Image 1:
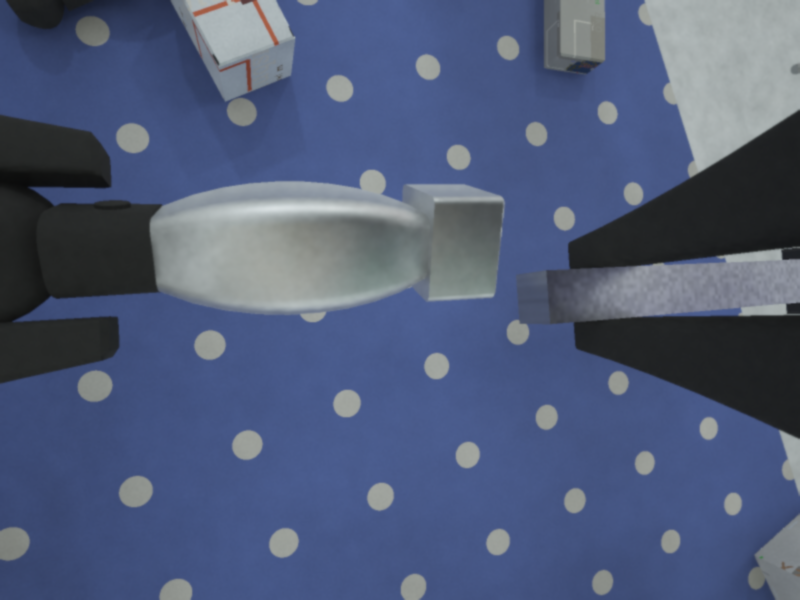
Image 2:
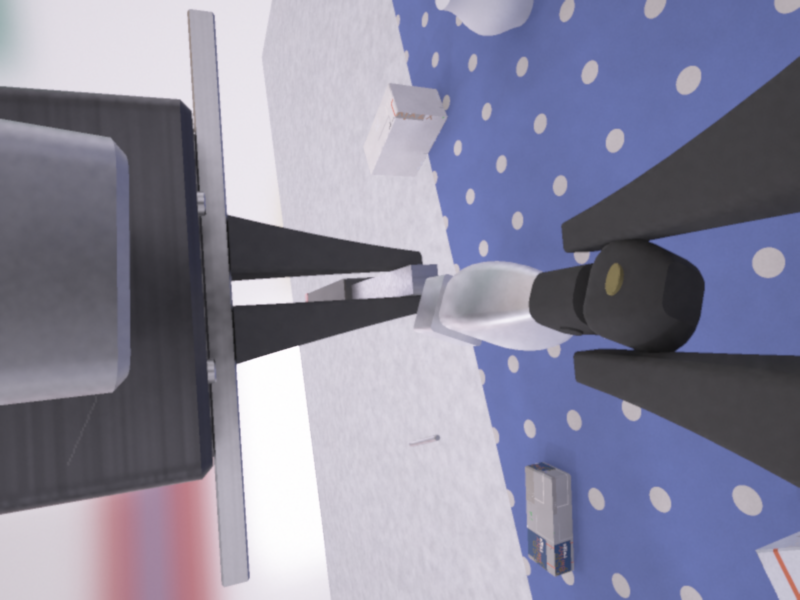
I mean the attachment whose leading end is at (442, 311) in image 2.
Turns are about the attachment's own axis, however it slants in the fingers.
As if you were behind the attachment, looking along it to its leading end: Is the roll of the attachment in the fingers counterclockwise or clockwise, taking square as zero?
clockwise
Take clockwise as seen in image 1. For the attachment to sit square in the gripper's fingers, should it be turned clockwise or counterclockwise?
counterclockwise
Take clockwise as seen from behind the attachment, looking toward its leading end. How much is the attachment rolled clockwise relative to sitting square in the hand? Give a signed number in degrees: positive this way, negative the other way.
21
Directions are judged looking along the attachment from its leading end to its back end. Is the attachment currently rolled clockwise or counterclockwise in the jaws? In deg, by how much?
21° counterclockwise
